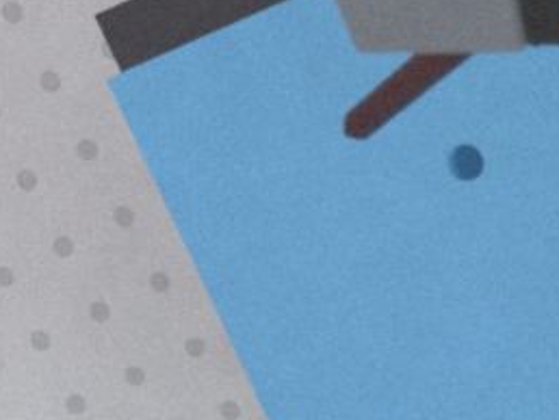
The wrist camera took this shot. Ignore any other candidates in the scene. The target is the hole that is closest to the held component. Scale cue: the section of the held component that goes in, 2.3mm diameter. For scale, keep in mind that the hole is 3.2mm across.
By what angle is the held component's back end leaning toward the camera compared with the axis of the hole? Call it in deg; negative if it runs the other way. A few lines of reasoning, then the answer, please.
Tip at (346, 134)
20 mm back along its center line: (430, 64)
If it were straight, that would be at (238, 156)
The difference has a component of 188.6 px toward the camera
At about 15.71 px/mm, that's 188.6 / 15.71 = 12.0 mm
Its back end leans asin(12.0 / 20) = 37° that way, so its tip points away from the camera
Answer: 37

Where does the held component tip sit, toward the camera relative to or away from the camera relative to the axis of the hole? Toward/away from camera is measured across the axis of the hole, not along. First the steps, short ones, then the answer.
Tip at (346, 134), hole at (465, 162)
Gap along the axis ≈ 23.5 mm
Pushed straight in, it lands at (435, 116)
Its miss has a component of 16.3 px away from the camera
Scale that way ≈ 11.16 px/mm
Offset = 16.3 / 11.16 = 1.5 mm
Answer: away
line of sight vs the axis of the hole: 16 degrees
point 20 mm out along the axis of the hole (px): (397, 184)
